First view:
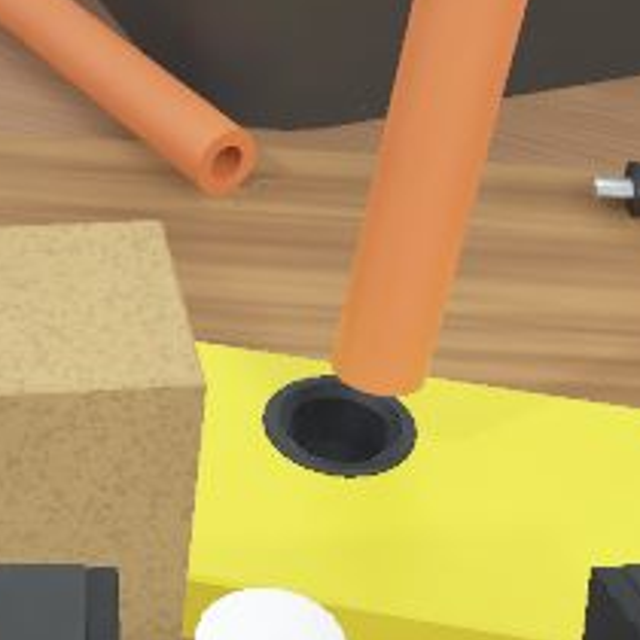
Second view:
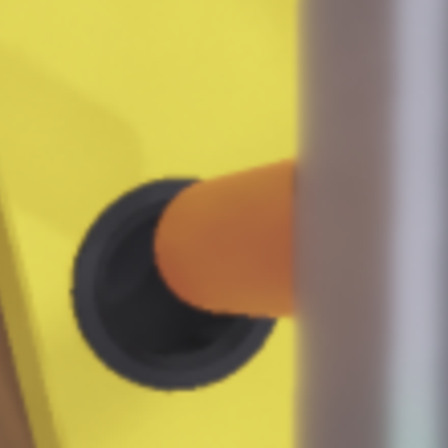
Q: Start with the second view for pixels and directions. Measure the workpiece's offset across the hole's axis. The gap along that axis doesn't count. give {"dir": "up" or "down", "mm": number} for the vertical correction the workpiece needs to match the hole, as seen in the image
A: {"dir": "down", "mm": 5.0}
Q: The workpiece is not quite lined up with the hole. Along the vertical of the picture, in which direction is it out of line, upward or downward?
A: Upward
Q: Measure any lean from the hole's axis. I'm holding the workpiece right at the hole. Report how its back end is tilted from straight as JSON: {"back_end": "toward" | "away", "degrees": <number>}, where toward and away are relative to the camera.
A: {"back_end": "toward", "degrees": 9}
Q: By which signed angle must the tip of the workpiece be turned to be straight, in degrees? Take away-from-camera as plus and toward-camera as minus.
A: -9°
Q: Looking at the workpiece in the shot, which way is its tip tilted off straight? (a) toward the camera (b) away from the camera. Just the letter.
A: b
